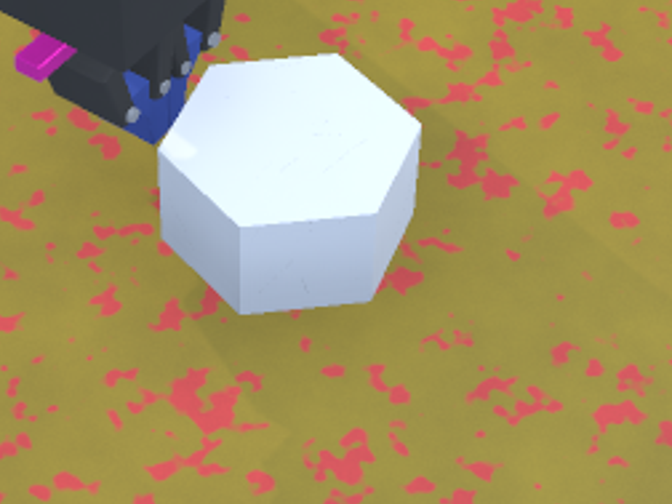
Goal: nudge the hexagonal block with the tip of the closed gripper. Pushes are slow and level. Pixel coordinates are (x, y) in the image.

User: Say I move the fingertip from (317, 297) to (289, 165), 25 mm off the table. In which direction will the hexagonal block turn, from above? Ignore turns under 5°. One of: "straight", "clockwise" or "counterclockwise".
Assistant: straight
